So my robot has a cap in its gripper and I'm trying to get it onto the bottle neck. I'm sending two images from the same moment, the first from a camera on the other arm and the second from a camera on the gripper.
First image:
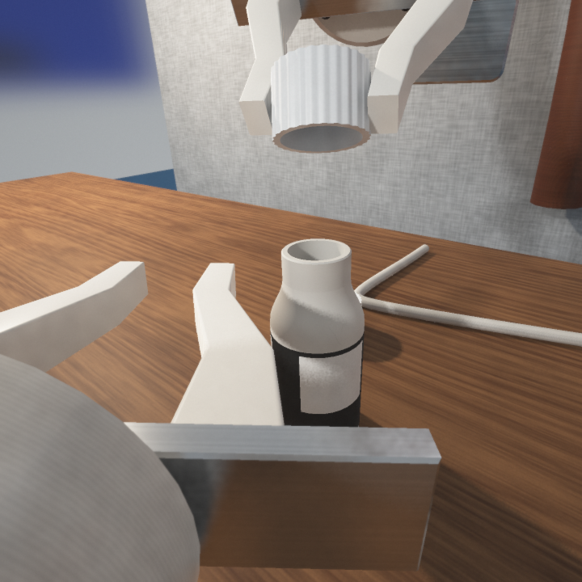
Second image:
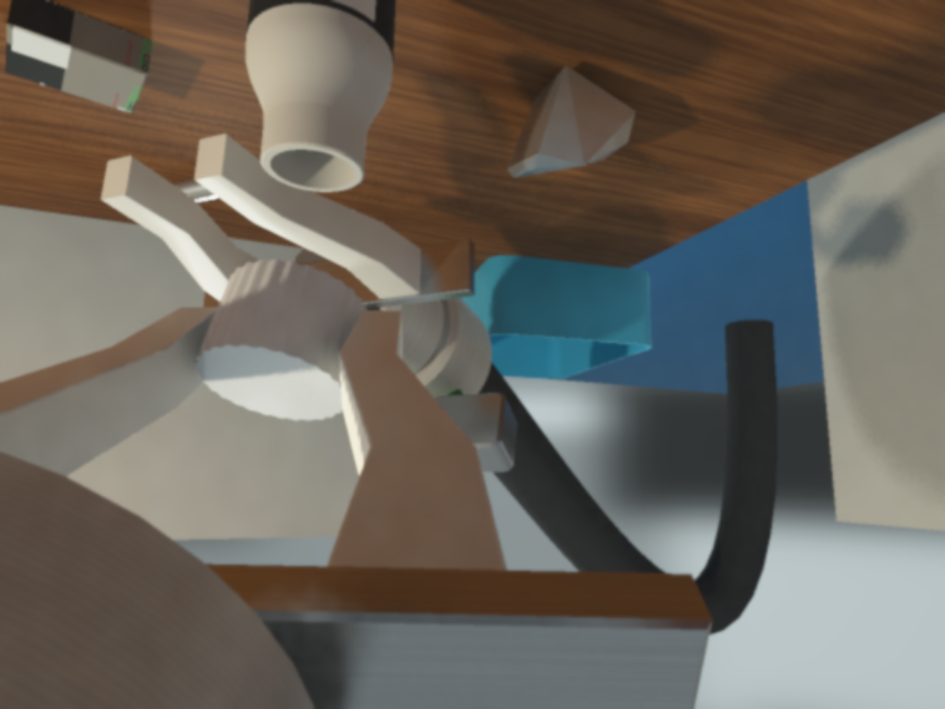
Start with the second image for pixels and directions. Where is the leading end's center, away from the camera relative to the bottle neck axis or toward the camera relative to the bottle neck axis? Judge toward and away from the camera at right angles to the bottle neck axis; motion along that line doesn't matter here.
Toward

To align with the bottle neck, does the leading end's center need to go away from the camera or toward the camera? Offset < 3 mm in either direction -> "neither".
Away

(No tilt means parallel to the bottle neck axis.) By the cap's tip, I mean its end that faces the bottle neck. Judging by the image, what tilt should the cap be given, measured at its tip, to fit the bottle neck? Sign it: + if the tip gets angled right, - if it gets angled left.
-11.4°

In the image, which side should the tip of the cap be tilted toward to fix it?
Left

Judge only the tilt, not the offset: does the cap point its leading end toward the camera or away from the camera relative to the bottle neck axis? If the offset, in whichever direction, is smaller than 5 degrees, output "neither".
Away

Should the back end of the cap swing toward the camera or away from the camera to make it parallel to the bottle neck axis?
Away

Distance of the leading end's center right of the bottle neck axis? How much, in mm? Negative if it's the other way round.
-1

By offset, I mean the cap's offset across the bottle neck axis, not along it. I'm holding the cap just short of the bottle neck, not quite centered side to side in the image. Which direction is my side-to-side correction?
Rightward.
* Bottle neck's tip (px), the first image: (316, 249)
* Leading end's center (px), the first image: (321, 139)
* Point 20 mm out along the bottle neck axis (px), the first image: (315, 188)
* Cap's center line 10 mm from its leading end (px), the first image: (320, 105)
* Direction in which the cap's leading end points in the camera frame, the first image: [0.02, 1.00, 0.08]
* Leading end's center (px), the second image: (299, 305)
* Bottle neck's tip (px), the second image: (313, 170)
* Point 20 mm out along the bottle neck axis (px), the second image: (307, 252)
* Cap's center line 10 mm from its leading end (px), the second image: (286, 344)
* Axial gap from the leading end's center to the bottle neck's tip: 34 mm
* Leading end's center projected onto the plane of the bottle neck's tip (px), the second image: (310, 160)
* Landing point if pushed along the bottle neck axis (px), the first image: (321, 244)

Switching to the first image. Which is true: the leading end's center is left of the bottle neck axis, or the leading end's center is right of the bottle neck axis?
Right

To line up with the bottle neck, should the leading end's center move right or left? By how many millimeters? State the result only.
2 mm left
